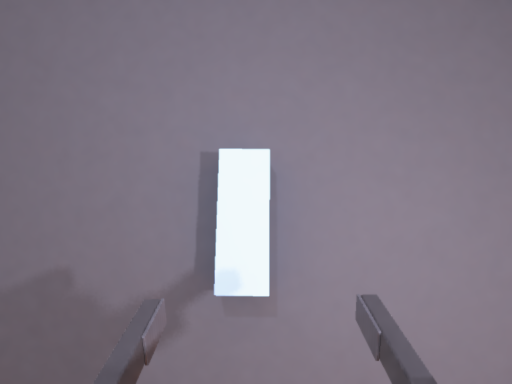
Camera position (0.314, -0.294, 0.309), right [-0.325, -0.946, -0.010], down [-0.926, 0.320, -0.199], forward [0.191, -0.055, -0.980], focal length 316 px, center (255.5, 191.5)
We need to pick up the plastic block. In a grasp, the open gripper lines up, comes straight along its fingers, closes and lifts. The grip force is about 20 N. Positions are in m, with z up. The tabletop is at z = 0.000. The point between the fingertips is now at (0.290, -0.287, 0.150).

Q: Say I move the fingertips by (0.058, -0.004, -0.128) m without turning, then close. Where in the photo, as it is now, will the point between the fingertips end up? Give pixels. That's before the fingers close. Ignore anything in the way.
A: (243, 220)

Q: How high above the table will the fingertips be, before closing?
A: 0.023 m

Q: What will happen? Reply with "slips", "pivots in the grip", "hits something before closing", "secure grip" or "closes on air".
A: secure grip
